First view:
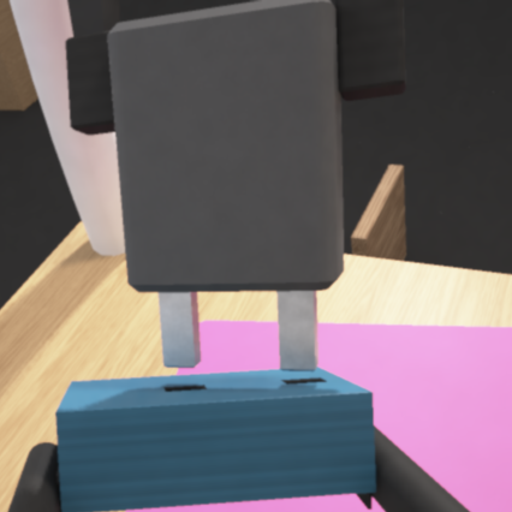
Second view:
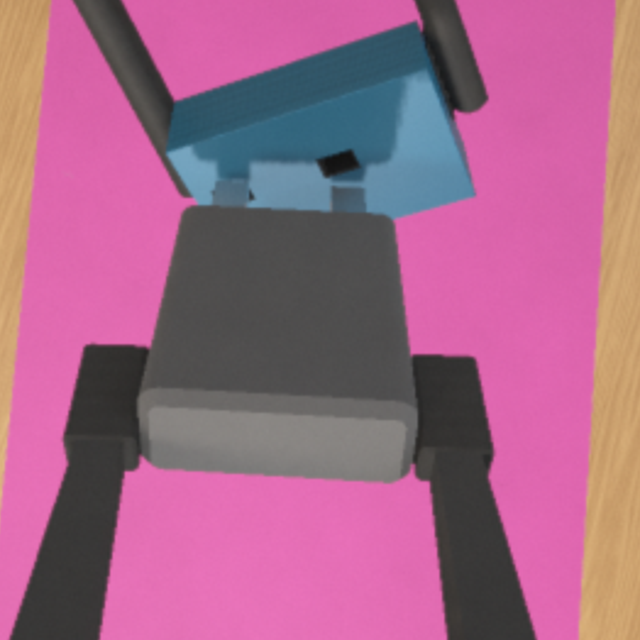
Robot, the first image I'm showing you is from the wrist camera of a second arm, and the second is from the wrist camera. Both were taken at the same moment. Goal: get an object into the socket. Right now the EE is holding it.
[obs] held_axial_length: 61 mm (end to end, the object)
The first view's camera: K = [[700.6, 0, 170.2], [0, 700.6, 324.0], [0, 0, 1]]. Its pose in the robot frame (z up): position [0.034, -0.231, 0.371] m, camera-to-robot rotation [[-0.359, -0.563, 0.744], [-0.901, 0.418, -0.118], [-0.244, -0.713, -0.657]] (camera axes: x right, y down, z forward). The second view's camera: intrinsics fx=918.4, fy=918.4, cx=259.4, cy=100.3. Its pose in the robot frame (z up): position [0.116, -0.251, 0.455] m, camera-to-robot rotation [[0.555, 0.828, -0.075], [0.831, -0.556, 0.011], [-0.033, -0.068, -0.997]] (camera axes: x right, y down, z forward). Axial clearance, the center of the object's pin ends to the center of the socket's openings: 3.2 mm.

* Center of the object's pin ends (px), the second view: (289, 191)
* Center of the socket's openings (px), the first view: (244, 384)
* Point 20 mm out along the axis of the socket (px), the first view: (240, 275)
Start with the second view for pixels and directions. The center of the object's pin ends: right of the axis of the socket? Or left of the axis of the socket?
Right
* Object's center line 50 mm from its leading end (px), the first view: (224, 82)
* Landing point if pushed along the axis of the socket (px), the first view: (240, 384)
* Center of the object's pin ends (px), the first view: (239, 367)
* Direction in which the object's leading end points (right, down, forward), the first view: [0.07, 0.98, 0.20]
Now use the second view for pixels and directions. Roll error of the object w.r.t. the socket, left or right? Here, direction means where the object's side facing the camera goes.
Right
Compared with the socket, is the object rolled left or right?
Right
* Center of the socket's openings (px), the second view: (285, 179)
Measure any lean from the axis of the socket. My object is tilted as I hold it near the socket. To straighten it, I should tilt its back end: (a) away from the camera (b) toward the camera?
a
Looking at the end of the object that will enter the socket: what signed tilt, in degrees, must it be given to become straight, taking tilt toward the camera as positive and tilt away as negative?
8°
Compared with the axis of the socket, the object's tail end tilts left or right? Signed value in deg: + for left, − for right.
1
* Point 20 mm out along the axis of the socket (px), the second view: (283, 254)
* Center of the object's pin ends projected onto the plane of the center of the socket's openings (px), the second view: (289, 180)
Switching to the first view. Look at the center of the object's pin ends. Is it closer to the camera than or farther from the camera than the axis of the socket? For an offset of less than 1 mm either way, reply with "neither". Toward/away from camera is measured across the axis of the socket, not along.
neither
